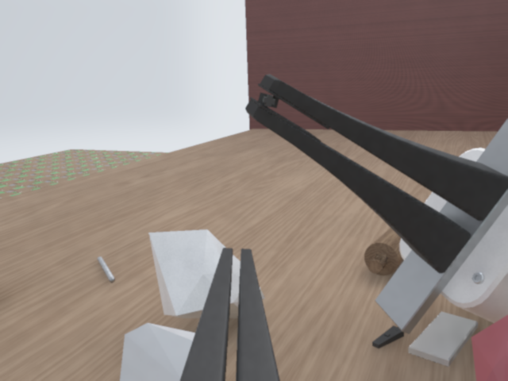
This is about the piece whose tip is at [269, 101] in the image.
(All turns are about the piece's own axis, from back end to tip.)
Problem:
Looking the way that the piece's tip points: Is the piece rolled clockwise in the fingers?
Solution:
yes
